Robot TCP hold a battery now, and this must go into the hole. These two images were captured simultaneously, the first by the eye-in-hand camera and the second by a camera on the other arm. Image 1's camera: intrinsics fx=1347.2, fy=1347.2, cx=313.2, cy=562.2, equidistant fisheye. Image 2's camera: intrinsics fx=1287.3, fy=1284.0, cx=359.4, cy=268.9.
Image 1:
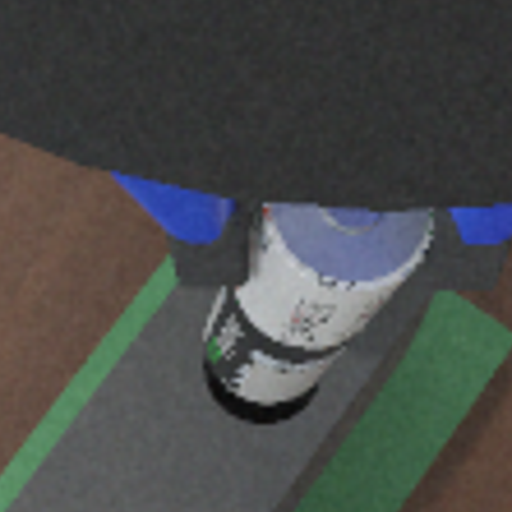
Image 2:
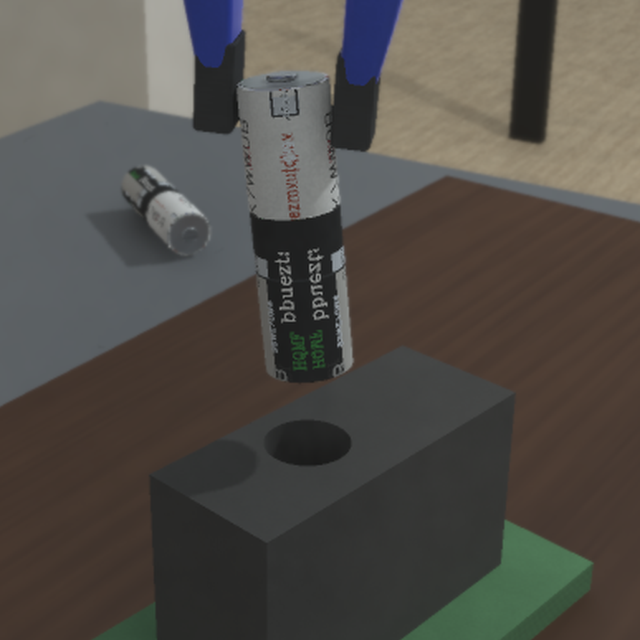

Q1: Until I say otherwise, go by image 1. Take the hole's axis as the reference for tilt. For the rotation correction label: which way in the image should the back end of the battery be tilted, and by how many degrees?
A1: Left, 6°
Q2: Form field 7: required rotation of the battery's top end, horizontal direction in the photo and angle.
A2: Left, 6°
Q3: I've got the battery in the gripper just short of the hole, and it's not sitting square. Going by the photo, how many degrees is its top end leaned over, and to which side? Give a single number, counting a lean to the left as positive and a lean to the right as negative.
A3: -6°
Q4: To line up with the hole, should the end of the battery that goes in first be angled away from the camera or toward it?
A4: toward
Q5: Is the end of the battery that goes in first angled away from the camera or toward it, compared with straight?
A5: away
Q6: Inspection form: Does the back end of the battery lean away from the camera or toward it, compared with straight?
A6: The back end leans 3° toward the camera.
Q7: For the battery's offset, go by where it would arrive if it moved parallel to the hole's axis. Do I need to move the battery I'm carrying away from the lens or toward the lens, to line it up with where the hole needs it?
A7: I need to move it away from the lens.
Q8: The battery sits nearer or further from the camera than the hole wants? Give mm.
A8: Nearer, 1.6 mm.
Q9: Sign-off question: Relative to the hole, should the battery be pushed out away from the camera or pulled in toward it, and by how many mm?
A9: Out away from the camera, 1.6 mm
